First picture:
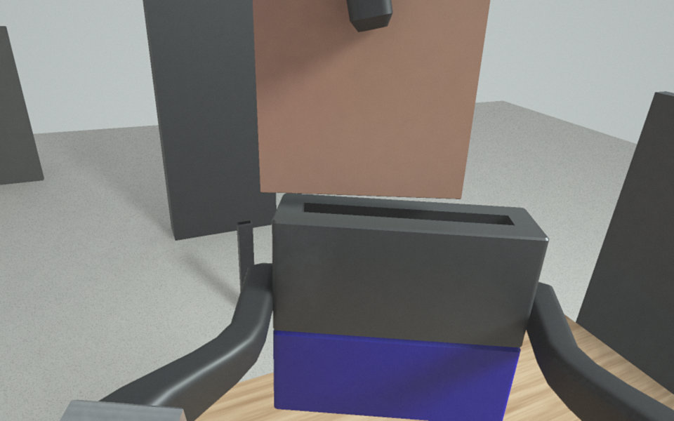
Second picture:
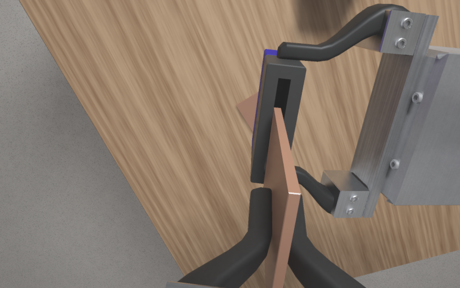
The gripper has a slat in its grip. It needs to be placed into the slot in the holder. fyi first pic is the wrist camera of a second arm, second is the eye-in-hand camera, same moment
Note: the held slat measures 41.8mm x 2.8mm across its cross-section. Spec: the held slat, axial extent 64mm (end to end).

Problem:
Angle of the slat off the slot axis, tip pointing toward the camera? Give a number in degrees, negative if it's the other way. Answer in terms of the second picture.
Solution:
1

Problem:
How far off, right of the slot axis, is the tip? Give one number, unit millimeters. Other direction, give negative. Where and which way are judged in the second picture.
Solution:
-3.5

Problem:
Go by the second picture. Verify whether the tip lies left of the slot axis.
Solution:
yes

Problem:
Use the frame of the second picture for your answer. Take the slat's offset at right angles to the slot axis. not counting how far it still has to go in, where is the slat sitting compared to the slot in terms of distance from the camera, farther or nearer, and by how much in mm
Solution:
farther, 9.4 mm

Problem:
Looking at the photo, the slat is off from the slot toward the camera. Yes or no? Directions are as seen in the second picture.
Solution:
No

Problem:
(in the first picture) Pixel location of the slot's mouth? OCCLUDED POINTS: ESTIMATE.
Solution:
(406, 213)

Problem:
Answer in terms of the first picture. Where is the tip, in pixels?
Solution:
(360, 193)

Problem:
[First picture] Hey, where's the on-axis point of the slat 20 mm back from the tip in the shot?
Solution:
(365, 97)

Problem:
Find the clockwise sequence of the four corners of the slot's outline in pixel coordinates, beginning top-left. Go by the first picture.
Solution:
(304, 202), (508, 215), (515, 225), (301, 211)

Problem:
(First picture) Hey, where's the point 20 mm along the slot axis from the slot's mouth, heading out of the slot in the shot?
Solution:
(417, 119)

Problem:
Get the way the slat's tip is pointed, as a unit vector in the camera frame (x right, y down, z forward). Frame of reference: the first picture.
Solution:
[-0.03, 0.91, 0.40]

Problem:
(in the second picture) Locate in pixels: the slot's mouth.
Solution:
(276, 129)

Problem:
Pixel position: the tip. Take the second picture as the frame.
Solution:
(270, 153)

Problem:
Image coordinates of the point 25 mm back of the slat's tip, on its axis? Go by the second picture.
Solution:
(273, 183)

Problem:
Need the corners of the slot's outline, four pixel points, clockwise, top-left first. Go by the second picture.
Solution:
(278, 78), (291, 79), (274, 175), (263, 173)

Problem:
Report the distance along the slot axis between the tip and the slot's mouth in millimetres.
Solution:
3.5 mm

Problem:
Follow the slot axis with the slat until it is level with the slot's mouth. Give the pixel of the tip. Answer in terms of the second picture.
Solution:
(270, 150)

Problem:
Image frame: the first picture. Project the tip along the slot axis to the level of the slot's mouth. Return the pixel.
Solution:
(359, 208)
